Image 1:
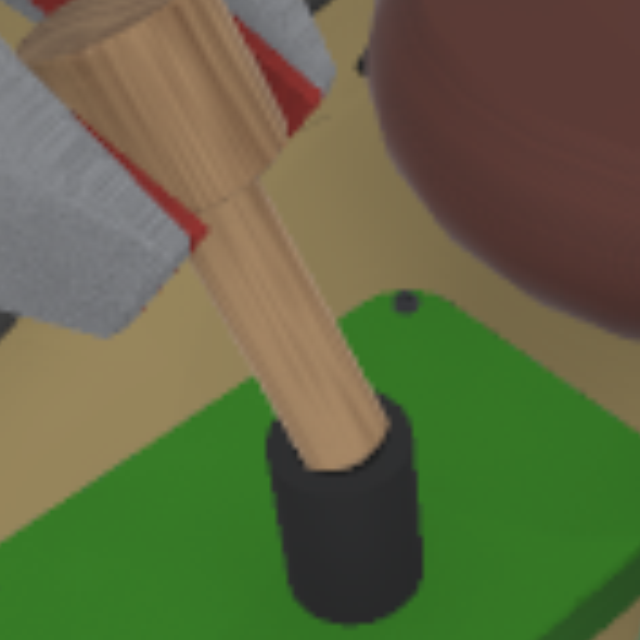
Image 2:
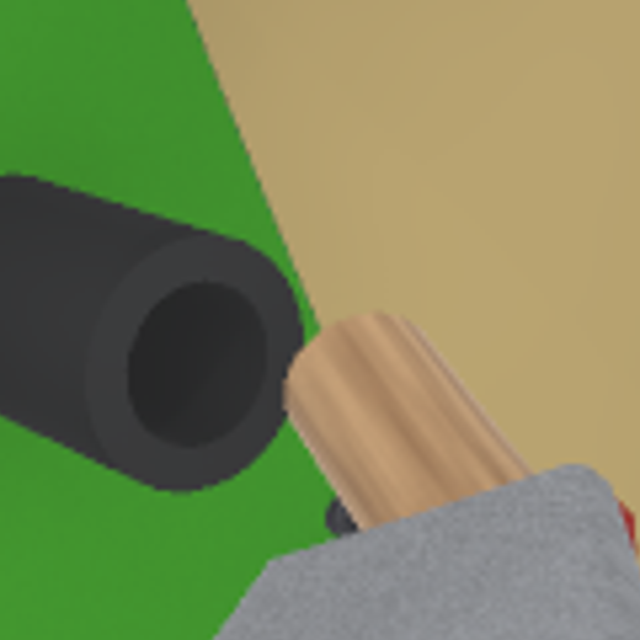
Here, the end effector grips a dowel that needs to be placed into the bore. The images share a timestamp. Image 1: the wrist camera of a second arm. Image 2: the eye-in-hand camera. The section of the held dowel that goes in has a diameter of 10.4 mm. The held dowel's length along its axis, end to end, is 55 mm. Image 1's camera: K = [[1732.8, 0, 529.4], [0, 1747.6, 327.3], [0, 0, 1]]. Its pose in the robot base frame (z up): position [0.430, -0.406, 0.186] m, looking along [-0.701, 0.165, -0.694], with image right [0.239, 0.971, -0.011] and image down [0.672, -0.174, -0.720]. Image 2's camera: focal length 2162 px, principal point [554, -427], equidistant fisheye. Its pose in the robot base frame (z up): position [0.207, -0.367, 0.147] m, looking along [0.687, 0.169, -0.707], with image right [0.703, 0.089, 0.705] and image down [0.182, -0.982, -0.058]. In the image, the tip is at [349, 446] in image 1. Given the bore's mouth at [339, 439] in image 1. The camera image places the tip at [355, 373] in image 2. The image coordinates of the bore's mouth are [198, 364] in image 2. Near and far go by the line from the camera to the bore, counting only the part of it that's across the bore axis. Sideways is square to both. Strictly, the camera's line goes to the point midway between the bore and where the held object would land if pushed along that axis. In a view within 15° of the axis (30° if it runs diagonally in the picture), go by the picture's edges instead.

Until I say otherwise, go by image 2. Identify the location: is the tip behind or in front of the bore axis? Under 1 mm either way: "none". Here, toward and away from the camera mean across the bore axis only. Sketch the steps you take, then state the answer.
Image 2: tip at [355, 373], bore at [198, 364]
Image 1: tip at [349, 446], bore at [339, 439]
Let g be the gap along the axis, d the offset away from image 2's camera, and s the offset downward in image 2
s ≈ -2.9 mm
In image 2 it looks 9.6 mm out along the axis: 0.62 g + 0.78 d + 0.01 s = 9.6
In image 1 it looks -1.0 mm out along the axis: 0.68 g - 0.71 d + 0.19 s = -1.0
Solving: g = 6.7 mm, d = 7.0 mm
=> Behind
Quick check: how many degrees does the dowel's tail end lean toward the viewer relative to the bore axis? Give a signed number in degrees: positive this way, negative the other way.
+10
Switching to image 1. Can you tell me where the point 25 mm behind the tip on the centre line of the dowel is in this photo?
[249, 265]
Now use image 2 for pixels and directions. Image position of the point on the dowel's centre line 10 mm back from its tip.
[413, 455]
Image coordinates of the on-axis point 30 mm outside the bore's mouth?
[523, 480]
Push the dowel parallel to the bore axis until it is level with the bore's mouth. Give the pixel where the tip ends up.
[291, 352]
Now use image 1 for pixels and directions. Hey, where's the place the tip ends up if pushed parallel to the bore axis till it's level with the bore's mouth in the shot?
[354, 486]
